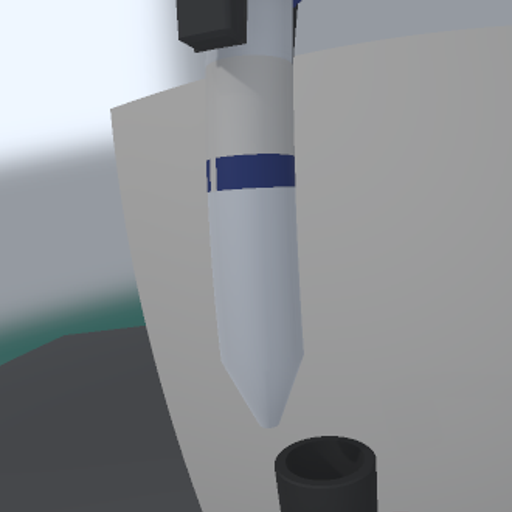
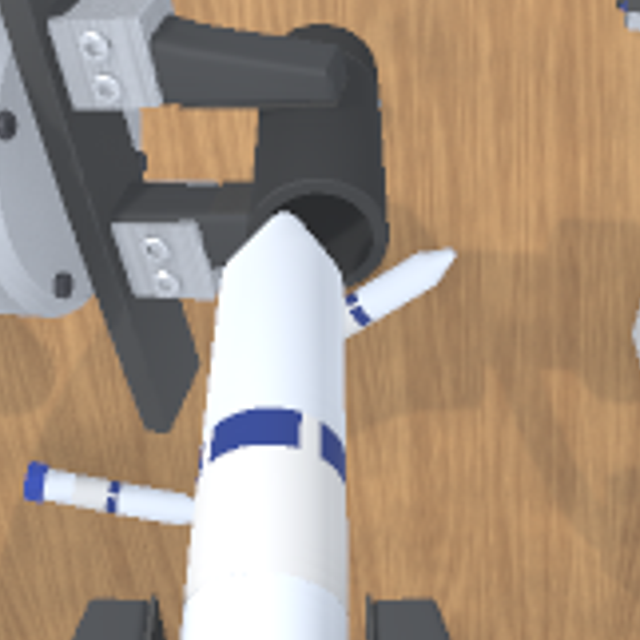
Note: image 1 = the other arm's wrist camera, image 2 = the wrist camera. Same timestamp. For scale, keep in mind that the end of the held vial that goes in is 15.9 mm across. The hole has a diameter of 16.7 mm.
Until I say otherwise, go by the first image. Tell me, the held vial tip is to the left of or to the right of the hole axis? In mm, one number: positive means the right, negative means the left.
-10.6

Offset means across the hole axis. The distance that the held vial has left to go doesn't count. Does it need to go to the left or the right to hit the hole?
right

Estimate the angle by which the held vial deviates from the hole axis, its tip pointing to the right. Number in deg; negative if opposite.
0
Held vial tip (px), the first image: (269, 423)
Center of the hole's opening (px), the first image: (325, 458)
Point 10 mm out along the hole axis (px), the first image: (321, 416)
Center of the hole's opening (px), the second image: (317, 239)
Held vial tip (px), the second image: (285, 224)
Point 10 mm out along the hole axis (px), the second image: (317, 280)
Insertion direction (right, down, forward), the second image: [0.00, -0.43, 0.90]
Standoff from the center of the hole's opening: 9.7 mm
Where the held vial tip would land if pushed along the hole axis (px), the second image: (287, 185)
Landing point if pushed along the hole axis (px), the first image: (274, 464)

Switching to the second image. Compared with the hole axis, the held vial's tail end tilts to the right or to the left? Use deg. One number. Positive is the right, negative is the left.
0
